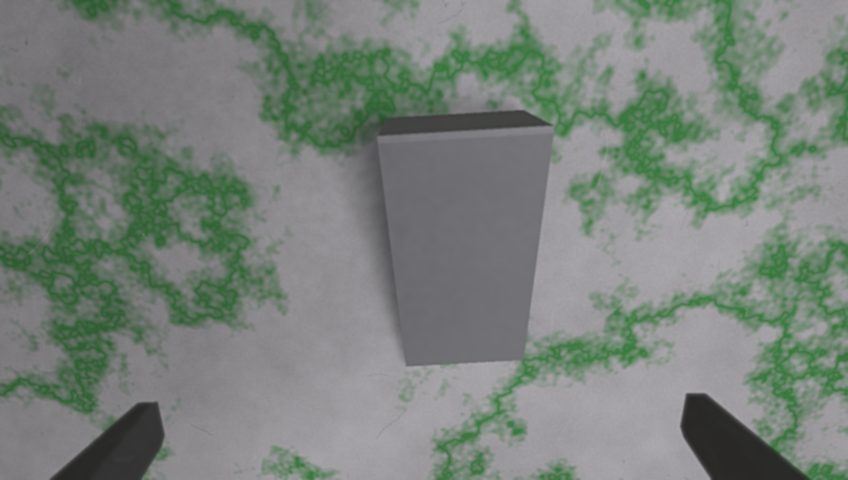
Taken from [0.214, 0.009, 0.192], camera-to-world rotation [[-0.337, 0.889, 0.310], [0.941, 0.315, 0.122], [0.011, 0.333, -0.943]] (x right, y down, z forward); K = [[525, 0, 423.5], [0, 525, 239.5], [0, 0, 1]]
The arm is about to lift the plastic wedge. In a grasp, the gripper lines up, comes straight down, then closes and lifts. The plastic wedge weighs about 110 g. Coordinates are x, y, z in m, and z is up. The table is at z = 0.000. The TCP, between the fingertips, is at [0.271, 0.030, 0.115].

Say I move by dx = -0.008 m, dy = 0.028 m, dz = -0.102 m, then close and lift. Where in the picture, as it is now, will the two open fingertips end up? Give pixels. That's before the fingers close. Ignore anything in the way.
[373, 238] and [627, 234]

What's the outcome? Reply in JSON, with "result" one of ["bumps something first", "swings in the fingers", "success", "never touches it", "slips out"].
{"result": "success"}

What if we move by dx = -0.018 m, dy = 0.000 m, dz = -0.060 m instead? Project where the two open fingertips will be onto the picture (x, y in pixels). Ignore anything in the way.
[275, 223] and [610, 218]

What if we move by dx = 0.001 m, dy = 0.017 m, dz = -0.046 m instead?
[306, 326] and [655, 321]

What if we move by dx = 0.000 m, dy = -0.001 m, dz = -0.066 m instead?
[262, 271] and [574, 267]
